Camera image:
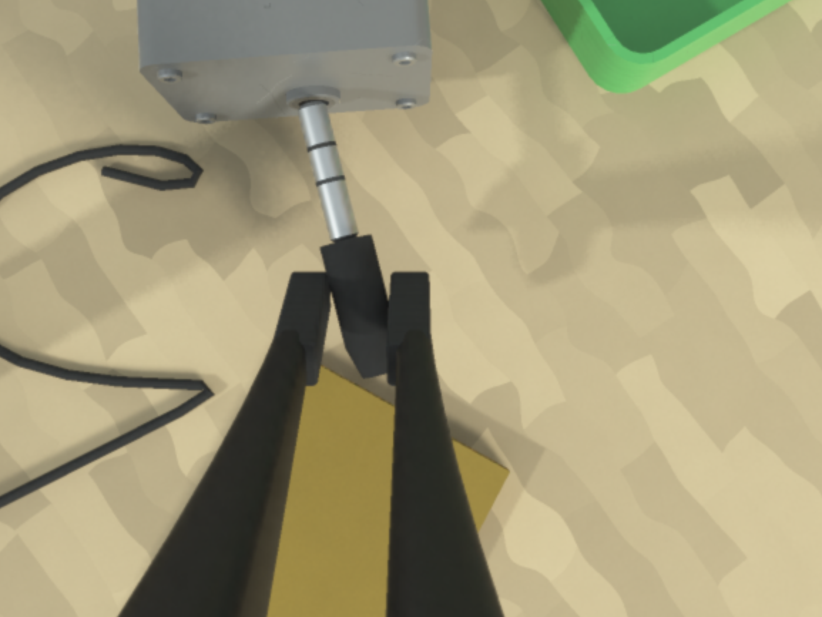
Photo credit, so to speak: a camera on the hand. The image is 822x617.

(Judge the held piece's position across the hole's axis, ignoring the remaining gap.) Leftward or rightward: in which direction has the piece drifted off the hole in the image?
Leftward
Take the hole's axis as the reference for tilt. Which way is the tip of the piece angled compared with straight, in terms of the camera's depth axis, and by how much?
Toward the camera, 5°
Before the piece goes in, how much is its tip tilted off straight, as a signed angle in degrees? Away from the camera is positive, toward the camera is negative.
-5°
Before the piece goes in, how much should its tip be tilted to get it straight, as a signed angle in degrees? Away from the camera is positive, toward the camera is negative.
+5°
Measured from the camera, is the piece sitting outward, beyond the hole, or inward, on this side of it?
Inward
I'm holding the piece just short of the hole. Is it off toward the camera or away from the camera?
It's off toward the camera.
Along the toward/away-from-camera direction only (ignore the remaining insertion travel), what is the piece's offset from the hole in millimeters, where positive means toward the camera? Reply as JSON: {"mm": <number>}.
{"mm": 5.7}
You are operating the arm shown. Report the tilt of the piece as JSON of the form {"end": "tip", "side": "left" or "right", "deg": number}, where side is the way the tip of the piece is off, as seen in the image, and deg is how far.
{"end": "tip", "side": "left", "deg": 11}
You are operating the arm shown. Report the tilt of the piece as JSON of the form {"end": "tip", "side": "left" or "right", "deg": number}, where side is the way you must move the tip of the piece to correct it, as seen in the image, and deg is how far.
{"end": "tip", "side": "right", "deg": 11}
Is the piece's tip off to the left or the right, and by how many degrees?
The left, 11°
